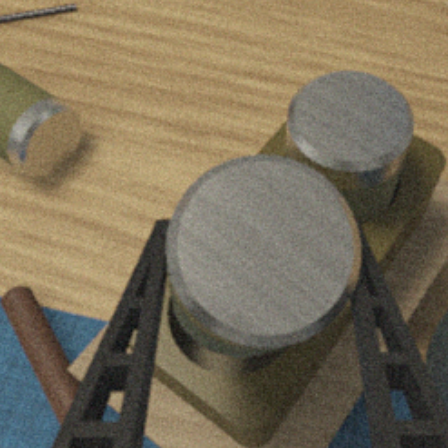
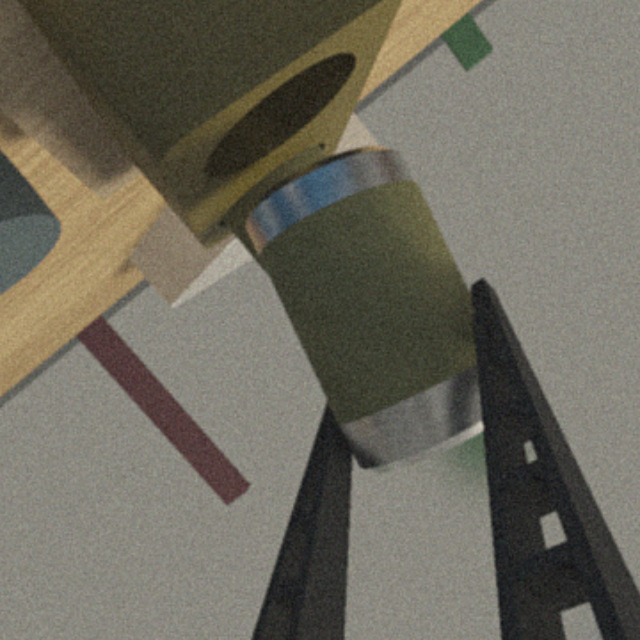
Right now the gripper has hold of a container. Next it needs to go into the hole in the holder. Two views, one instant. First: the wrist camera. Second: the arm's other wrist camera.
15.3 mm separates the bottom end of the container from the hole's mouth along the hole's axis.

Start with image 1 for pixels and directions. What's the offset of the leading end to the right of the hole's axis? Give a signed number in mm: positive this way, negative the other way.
+1.9
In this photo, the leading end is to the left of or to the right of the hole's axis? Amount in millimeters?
1.9 mm right
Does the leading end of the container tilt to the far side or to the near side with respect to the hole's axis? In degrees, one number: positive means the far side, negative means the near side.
+14.8
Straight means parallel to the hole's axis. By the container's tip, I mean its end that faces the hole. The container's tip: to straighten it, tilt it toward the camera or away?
Toward, by 14.8°.
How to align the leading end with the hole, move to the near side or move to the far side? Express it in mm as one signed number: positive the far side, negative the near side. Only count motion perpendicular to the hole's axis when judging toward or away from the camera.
+0.4
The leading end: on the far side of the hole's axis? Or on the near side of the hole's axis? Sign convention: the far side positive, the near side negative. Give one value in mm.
-0.4
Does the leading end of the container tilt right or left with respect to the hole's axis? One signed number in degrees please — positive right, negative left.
-5.9
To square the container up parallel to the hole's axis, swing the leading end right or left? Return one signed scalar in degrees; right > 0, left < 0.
+5.9
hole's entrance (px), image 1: (234, 308)
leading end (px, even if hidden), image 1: (238, 289)
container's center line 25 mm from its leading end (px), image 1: (247, 274)
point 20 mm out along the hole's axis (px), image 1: (229, 282)
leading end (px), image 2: (322, 185)
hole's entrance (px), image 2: (281, 119)
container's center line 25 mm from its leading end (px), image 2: (374, 294)
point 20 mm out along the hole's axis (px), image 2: (343, 198)
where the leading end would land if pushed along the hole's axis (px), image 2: (275, 125)
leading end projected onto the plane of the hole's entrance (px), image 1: (240, 308)
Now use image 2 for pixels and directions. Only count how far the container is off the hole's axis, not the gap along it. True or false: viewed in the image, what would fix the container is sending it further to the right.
True
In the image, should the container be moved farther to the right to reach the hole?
Yes
